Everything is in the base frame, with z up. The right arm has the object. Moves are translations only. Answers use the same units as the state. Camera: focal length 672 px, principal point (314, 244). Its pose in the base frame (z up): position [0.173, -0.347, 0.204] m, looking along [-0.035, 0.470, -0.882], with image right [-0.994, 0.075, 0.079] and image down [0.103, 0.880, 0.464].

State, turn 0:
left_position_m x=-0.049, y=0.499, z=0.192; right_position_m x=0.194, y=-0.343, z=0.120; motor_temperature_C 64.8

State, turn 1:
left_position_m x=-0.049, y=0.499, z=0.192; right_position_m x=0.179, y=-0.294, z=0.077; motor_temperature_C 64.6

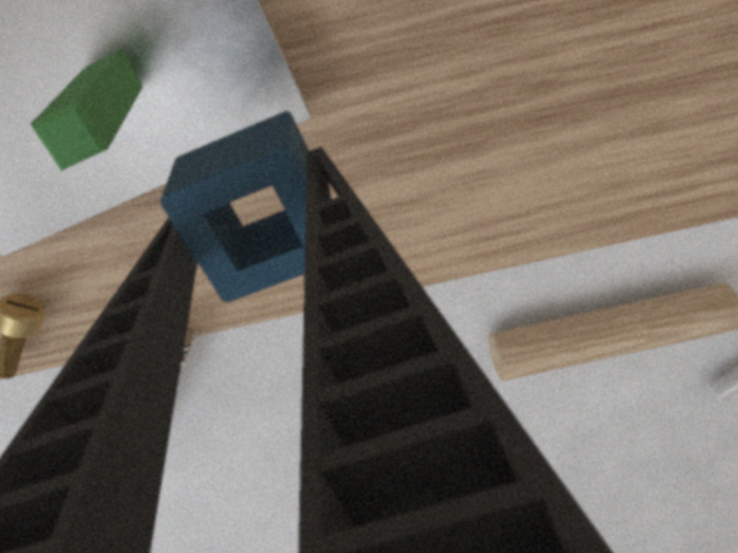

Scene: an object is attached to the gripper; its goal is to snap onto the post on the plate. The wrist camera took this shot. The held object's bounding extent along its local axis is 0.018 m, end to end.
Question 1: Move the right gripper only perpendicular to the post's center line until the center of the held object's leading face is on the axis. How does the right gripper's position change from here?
x=0.039, y=-0.012, z=0.000

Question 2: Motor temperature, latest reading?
64.6 C

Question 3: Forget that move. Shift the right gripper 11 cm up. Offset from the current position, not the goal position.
x=0.000, y=0.000, z=0.110

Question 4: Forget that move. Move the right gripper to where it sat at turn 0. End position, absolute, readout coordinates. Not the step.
x=0.194, y=-0.343, z=0.120
